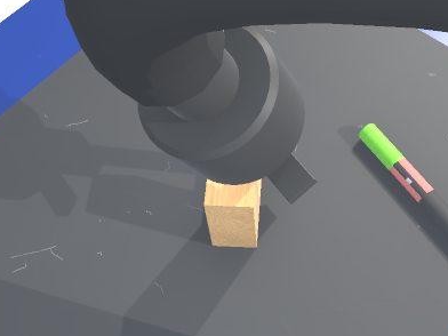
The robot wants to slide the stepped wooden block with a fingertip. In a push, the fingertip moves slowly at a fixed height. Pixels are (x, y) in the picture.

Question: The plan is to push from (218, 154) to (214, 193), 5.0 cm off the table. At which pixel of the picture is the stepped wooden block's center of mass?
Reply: (235, 200)

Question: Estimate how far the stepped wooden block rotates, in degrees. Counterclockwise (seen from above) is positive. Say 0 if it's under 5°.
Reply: 38
